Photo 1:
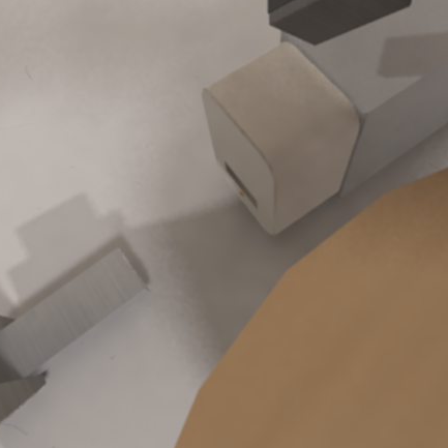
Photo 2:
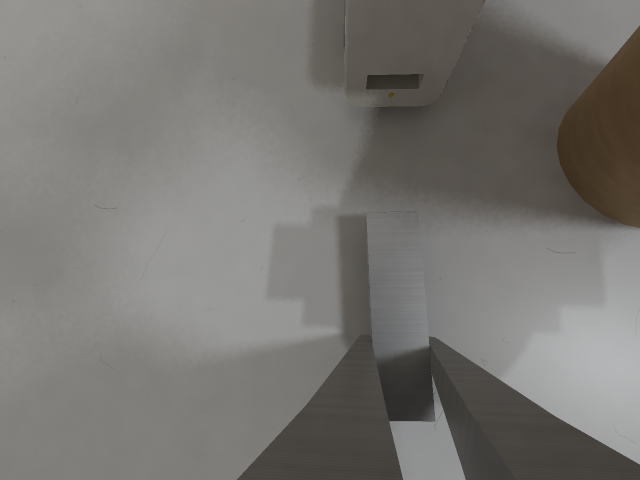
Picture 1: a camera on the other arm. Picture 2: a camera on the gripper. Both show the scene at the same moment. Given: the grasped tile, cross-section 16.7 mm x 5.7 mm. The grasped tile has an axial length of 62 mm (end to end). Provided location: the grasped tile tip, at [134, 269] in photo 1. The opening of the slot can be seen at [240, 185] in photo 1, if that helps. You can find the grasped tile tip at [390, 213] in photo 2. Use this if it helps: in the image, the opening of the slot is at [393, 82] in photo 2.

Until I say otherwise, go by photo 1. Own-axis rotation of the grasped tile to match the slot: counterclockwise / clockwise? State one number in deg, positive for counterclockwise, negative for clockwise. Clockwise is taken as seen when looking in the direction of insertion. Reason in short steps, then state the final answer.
Across its tip, its midline runs from [121, 249] to [148, 289]
Matched to the slot, that would run from [121, 249] to [148, 289]
So it's rolled about 0°
Answer: 0

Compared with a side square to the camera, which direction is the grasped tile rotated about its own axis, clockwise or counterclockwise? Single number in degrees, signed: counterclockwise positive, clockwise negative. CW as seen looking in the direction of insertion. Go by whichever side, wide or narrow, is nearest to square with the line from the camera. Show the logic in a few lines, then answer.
Across its tip, its midline runs from [121, 249] to [148, 289]
Square to the camera, that would run from [118, 248] to [149, 290]
So it's rolled about 23° counterclockwise
Answer: 23

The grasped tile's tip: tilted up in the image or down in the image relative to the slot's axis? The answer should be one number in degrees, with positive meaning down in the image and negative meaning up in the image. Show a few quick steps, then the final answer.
Tip at [134, 269]
30 mm back along its center line: [51, 329]
If it were straight, that would be at [48, 325]
The difference has a component of 4.7 px down in the image
At about 3.28 px/mm, that's 4.7 / 3.28 = 1.4 mm
Its back end leans asin(1.4 / 30) = 3° that way, so its tip points up in the image
Answer: -3

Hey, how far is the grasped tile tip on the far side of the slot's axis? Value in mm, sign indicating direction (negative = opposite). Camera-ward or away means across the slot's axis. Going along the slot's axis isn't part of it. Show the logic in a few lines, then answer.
Photo 1: tip at [134, 269], slot at [240, 185]
Photo 2: tip at [390, 213], slot at [393, 82]
Let g be the gap along the axis, d the offset away from photo 1's camera, and s the offset downward in photo 1
s ≈ 3.8 mm
In photo 1 it looks 43.2 mm out along the axis: 0.98 g + 0.21 d = 43.2
In photo 2 it looks -2.2 mm across the axis (right is positive): -0.55 d + 0.83 s = -2.2
Solving: g = 42.0 mm, d = 9.7 mm
Answer: 9.7
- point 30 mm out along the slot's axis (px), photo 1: [160, 237]
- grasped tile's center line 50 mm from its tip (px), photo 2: [400, 373]
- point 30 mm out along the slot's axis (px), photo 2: [396, 166]
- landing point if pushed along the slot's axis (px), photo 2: [388, 102]
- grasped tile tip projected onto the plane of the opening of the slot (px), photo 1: [242, 198]

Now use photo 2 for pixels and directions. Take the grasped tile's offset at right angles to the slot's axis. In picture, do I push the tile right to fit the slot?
Yes

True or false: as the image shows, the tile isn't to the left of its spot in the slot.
False
